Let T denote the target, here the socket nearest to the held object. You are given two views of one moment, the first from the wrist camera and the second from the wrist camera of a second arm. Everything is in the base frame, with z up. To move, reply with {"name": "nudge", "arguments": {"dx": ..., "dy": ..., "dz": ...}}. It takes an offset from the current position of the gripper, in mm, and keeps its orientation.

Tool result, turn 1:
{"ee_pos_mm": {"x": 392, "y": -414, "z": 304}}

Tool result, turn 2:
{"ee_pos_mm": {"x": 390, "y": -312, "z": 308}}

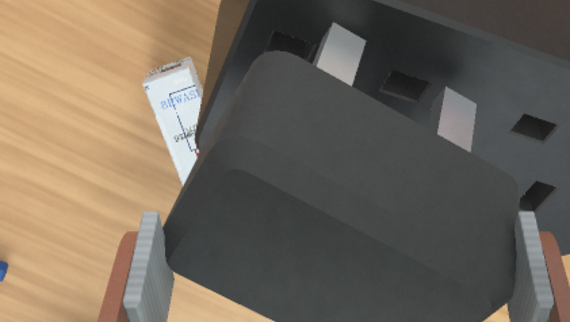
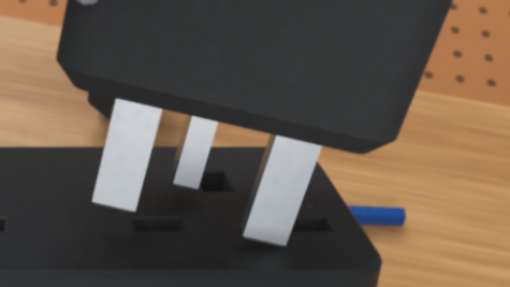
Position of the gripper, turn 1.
{"x": 392, "y": -414, "z": 304}
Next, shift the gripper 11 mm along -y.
{"name": "nudge", "arguments": {"dx": 0, "dy": -11, "dz": 0}}
